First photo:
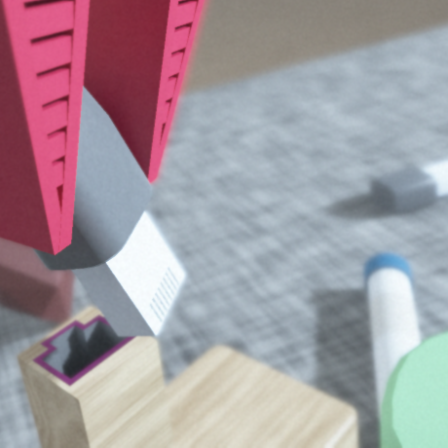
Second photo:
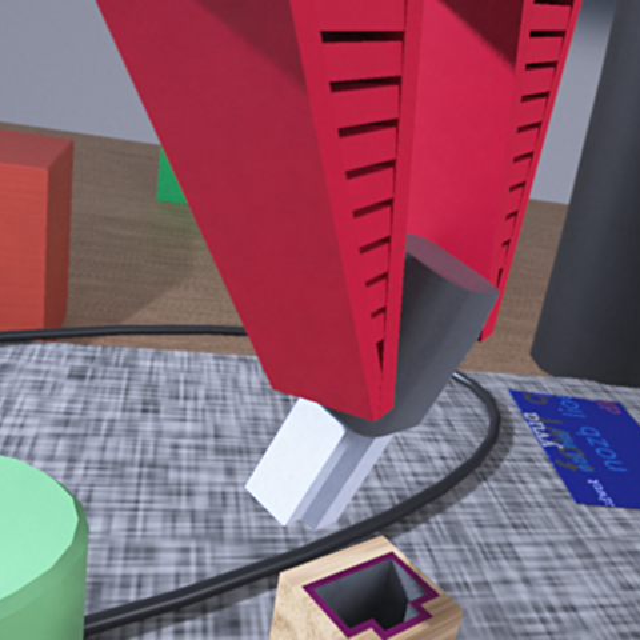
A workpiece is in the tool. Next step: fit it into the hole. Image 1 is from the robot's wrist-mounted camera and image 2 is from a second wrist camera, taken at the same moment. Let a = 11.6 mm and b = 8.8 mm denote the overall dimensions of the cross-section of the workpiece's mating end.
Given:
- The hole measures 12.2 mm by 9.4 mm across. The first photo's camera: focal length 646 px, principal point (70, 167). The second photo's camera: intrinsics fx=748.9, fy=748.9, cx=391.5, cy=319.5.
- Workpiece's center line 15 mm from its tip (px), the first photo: (101, 228)

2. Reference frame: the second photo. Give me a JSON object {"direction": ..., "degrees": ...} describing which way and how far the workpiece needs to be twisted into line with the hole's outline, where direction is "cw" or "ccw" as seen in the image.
{"direction": "cw", "degrees": 18}

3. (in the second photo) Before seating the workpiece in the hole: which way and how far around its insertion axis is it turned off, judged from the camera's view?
counterclockwise 18°
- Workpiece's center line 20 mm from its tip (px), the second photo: (377, 363)

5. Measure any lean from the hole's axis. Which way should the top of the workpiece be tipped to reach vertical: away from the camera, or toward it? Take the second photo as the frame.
toward

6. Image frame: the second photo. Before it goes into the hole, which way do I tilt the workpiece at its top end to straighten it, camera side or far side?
Camera side

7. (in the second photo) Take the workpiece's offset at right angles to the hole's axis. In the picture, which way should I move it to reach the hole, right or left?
right

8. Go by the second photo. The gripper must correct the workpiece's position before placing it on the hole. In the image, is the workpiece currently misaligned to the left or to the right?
To the left
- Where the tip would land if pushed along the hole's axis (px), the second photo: (282, 554)

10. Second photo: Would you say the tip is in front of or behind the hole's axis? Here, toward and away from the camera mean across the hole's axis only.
Behind
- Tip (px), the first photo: (153, 306)
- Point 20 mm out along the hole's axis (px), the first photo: (61, 236)
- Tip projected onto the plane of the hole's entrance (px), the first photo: (161, 353)
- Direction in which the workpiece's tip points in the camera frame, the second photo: [-0.52, 0.82, 0.26]
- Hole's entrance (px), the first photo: (85, 347)
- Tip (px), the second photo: (292, 496)
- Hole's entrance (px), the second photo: (371, 591)

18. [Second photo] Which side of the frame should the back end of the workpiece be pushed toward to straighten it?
Left

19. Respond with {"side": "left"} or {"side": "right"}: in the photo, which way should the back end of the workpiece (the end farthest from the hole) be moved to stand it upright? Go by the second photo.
{"side": "left"}
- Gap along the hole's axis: 8.6 mm
